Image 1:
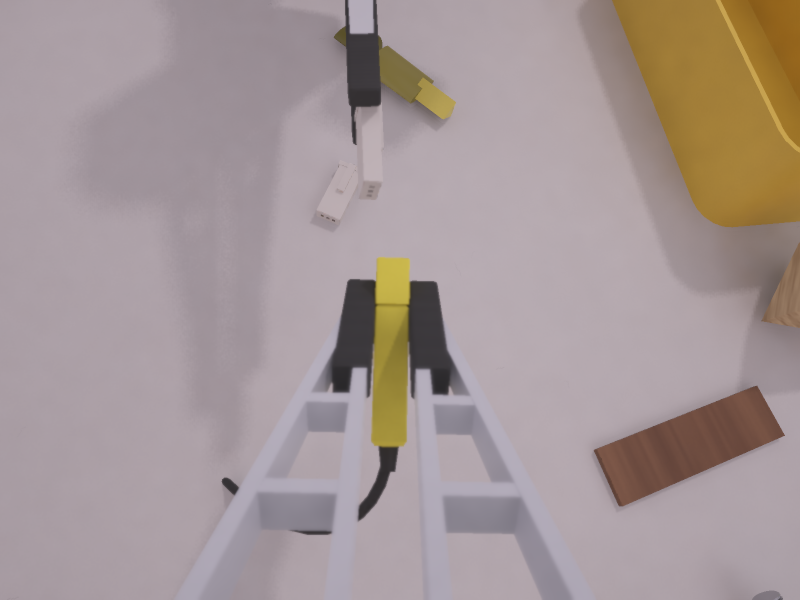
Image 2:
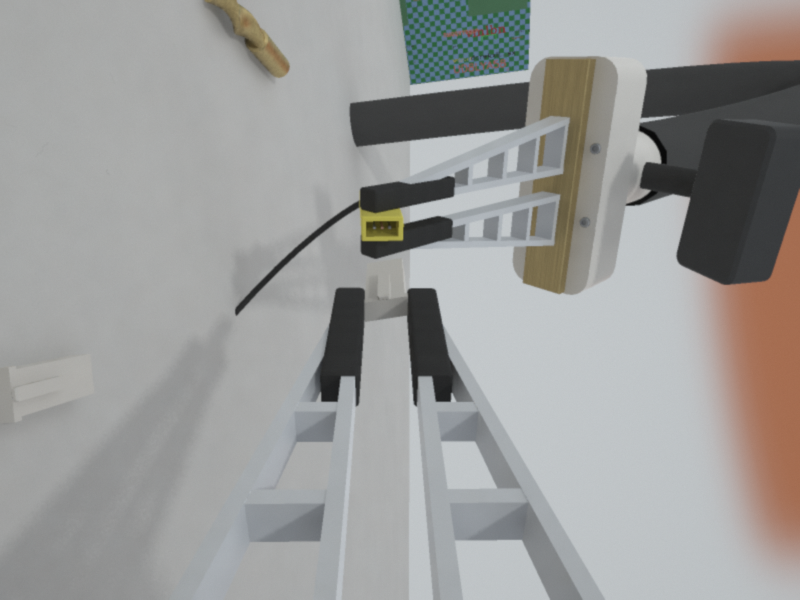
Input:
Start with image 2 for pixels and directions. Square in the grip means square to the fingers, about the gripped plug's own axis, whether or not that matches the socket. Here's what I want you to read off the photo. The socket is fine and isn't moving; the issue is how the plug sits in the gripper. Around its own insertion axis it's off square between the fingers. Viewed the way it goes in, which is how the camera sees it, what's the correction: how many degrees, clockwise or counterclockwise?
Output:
10 degrees clockwise
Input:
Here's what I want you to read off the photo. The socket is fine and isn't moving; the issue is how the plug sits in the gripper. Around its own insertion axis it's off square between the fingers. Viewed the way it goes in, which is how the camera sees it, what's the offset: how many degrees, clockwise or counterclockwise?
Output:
10 degrees counterclockwise
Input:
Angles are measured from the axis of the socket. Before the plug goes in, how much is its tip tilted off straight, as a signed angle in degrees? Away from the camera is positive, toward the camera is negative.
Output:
-3°
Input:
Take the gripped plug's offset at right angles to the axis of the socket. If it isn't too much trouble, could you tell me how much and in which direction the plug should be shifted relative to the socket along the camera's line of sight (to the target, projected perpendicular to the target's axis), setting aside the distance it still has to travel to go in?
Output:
6.4 mm toward the camera
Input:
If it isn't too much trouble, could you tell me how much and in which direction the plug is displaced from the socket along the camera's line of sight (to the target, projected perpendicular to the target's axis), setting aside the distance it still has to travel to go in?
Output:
6.4 mm away from the camera
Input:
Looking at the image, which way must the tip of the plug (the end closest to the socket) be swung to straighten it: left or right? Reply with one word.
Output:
left
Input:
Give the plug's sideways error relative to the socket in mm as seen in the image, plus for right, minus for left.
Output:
-1.2 mm
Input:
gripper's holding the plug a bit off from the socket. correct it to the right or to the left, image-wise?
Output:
to the right
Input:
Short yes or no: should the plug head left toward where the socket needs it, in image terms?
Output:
No
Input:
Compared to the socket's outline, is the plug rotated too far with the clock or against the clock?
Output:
against
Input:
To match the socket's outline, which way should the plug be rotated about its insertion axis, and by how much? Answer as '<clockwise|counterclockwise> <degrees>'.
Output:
clockwise 10
